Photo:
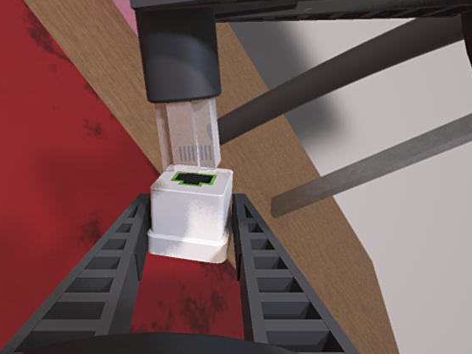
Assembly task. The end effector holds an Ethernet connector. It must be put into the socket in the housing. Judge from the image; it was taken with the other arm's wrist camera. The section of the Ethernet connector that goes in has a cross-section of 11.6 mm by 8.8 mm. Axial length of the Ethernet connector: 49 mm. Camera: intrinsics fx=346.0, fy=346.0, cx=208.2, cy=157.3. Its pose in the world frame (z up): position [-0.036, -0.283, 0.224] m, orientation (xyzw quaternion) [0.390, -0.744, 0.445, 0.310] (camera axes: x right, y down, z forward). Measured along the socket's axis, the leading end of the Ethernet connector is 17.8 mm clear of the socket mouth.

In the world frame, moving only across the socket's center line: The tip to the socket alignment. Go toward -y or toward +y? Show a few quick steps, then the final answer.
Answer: Move to the right ≈ 0.4 mm, along [-0.52, -0.34, 0.78]
Move away from the viewer ≈ 36.8 mm, along [0.19, -0.94, -0.28]
y: 0.4 × -0.34 + 36.8 × -0.94 = -34.7 mm
So: -y
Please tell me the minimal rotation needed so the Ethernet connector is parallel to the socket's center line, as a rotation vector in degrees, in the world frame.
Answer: [-1, -9, 2]
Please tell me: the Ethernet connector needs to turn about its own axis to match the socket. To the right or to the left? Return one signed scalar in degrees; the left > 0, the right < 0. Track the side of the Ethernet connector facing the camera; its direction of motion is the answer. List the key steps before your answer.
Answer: Across its tip, its midline runs from [168, 167] to [218, 165]
Matched to the socket, that would run from [168, 167] to [218, 165]
So it's rolled about 0°
So: 0
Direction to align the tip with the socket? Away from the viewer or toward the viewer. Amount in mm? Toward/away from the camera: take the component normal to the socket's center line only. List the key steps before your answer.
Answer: Tip at [192, 166], socket at [194, 177]
Gap along the axis ≈ 17.8 mm
Pushed straight in, it lands at [191, 236]
Its miss has a component of 56.7 px toward the viewer
Scale that way ≈ 1.54 px/mm
Offset = 56.7 / 1.54 = 36.8 mm
So: 36.8 mm away
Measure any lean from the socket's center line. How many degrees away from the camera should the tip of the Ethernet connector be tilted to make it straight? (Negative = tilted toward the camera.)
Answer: 5°
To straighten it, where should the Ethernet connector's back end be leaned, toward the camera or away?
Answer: It should be leaned toward the camera.
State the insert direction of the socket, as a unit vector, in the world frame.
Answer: [-0.83, 0.00, -0.56]
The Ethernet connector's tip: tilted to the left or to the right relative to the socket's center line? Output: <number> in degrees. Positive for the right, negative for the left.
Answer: 7
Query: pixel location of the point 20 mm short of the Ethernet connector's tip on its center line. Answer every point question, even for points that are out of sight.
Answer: [182, 74]
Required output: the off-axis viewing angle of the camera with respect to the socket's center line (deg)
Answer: 68
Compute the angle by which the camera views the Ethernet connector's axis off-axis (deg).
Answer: 75
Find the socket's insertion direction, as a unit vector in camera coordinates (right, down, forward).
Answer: [-0.03, 0.95, 0.32]
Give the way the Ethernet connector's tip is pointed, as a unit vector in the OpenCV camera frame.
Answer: [0.10, 0.97, 0.24]
